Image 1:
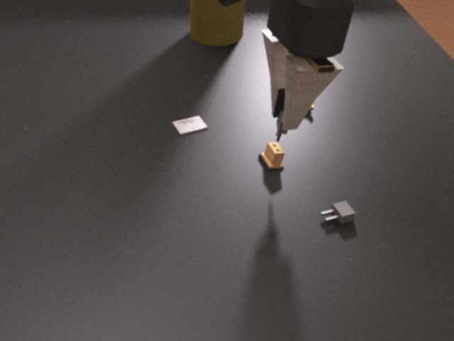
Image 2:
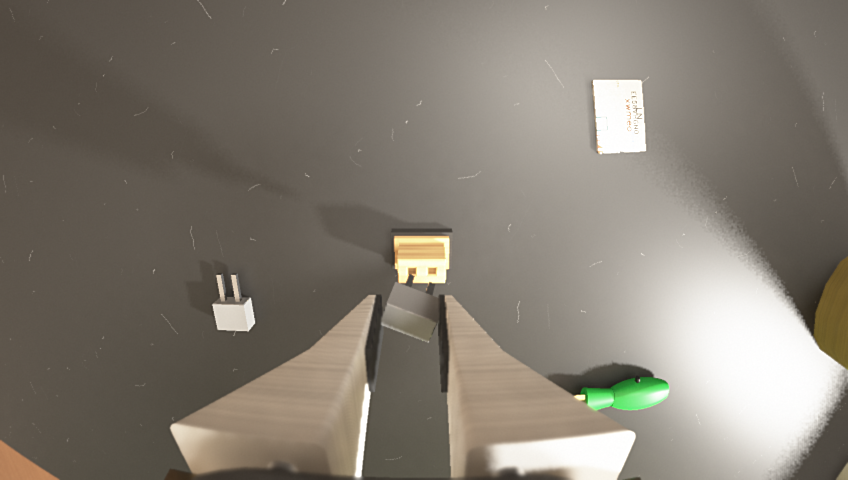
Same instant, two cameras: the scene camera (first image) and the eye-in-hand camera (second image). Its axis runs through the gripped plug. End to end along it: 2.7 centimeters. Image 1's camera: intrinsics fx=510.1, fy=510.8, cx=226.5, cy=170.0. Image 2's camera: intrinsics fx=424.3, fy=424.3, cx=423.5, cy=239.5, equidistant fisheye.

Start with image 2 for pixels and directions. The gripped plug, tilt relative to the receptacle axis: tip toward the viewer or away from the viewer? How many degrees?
Away, 3 degrees
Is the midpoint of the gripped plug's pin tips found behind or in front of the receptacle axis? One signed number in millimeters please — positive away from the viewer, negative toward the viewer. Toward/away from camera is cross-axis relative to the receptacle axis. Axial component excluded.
-2.8
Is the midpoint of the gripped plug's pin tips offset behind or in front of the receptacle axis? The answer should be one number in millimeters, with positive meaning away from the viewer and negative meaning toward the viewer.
-2.8
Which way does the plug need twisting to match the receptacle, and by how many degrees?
Counterclockwise, 19°
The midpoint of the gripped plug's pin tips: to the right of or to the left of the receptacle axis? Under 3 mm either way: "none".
none
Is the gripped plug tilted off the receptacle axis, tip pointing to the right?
Yes
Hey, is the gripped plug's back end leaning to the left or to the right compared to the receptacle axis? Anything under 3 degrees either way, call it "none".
Left
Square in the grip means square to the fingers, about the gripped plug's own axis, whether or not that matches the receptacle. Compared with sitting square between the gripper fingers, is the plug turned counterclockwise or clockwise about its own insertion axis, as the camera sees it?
Clockwise
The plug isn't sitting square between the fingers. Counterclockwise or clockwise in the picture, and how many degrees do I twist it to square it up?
Counterclockwise, 19°
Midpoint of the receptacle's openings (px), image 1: (276, 147)
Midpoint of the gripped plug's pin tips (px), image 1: (277, 138)
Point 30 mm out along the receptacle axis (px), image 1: (285, 122)
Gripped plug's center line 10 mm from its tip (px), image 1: (280, 130)
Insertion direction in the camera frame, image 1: [-0.23, 0.79, 0.56]
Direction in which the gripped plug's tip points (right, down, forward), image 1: [-0.23, 0.69, 0.68]
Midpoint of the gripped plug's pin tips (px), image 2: (421, 281)
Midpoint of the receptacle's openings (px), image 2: (421, 271)
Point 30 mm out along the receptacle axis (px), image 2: (421, 318)
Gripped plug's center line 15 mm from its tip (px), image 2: (414, 303)
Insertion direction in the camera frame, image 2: [0.00, -0.46, 0.89]
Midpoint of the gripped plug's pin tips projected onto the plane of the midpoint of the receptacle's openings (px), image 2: (421, 265)
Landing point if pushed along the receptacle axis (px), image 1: (273, 147)
